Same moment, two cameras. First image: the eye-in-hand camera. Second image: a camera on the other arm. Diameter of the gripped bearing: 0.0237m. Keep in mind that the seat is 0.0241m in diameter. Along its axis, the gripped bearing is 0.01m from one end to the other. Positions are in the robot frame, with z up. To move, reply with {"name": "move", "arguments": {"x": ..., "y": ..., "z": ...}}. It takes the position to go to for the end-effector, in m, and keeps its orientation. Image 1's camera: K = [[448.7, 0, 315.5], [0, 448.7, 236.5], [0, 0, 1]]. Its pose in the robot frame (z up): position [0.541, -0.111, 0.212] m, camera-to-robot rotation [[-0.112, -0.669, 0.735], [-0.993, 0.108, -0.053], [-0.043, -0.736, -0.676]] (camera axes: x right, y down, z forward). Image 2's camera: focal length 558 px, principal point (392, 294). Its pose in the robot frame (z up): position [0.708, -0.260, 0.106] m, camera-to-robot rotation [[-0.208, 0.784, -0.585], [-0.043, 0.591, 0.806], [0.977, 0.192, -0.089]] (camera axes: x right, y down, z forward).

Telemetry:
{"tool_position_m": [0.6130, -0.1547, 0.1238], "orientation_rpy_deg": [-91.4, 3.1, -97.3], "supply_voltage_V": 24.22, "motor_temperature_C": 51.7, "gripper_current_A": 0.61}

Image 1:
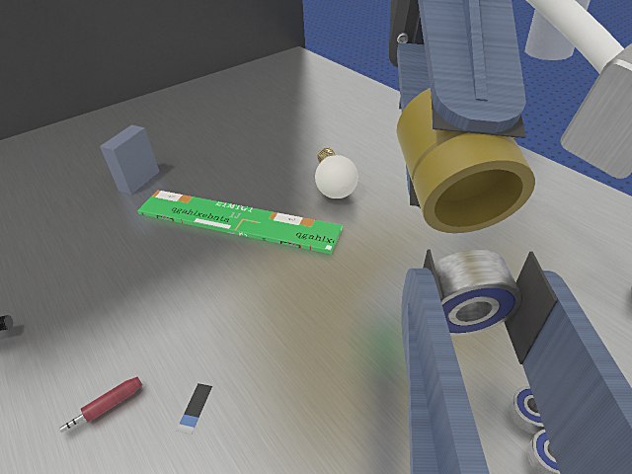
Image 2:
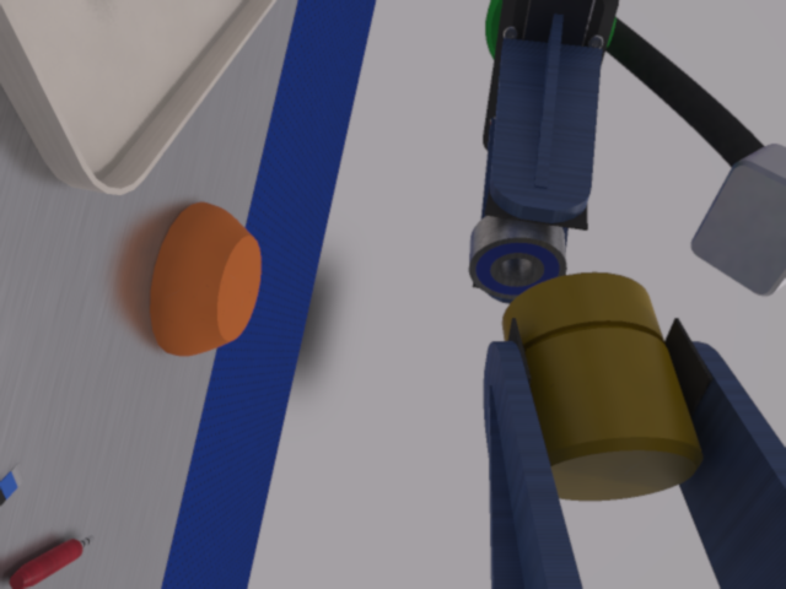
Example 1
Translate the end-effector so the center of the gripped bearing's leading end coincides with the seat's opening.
{"name": "move", "arguments": {"x": 0.6306, "y": -0.1638, "z": 0.1354}}
